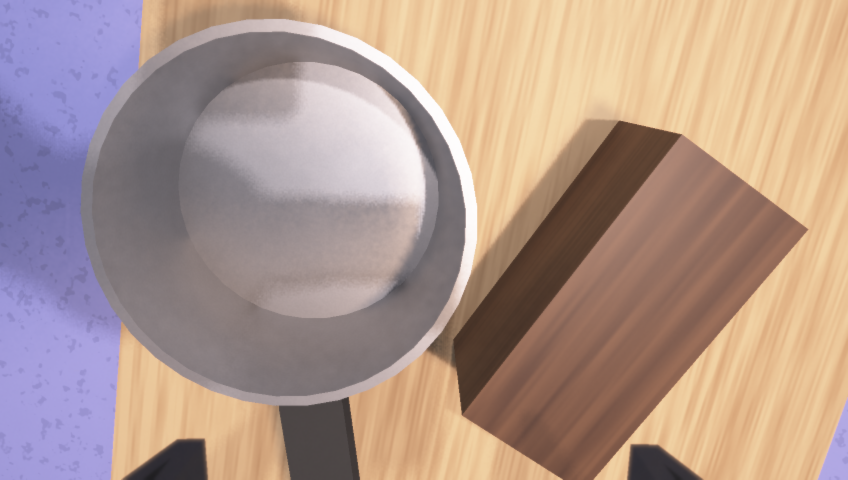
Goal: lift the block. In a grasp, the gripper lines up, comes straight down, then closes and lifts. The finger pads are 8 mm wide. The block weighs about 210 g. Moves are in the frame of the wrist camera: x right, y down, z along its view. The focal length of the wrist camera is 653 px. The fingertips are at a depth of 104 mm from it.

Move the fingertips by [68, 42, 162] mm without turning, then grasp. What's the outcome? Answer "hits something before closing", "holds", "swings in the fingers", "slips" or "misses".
slips
